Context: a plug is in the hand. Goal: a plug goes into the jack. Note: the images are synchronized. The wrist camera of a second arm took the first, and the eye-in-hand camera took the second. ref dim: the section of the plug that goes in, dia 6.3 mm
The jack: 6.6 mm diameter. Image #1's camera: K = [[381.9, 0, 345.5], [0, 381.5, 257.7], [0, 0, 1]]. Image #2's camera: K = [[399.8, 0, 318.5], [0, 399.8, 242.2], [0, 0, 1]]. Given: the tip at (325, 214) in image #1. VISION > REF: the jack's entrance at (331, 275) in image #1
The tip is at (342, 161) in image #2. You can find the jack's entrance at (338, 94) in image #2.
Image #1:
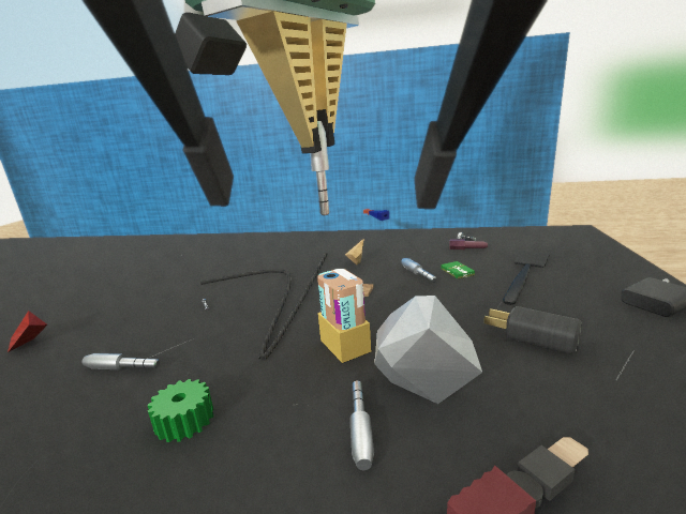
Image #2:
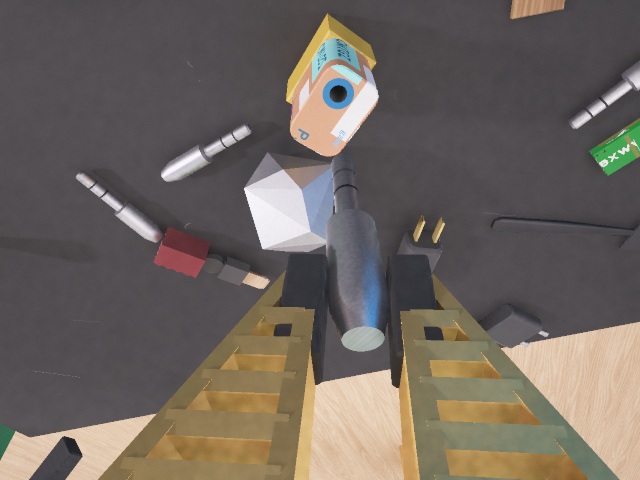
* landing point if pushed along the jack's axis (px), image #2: (335, 95)
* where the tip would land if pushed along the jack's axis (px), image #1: (330, 276)
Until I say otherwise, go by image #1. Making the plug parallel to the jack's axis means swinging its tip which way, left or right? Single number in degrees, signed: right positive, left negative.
-0.8
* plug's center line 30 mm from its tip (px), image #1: (320, 169)
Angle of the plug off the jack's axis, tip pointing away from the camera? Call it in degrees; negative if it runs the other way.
-0.4
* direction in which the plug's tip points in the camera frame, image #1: [0.08, 0.93, 0.34]
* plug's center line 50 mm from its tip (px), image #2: (358, 295)
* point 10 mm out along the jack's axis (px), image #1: (329, 263)
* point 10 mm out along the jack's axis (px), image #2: (339, 105)
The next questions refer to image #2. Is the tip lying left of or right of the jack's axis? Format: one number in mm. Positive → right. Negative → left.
-1.3
